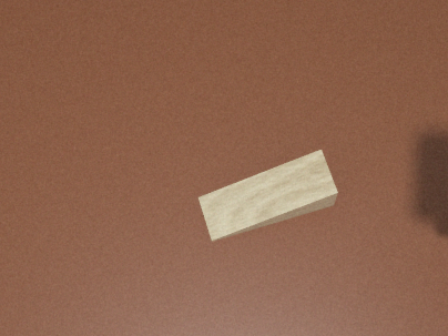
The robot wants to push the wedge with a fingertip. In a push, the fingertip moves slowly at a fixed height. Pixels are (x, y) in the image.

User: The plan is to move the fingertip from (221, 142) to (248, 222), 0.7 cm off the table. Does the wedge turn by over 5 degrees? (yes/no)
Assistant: yes
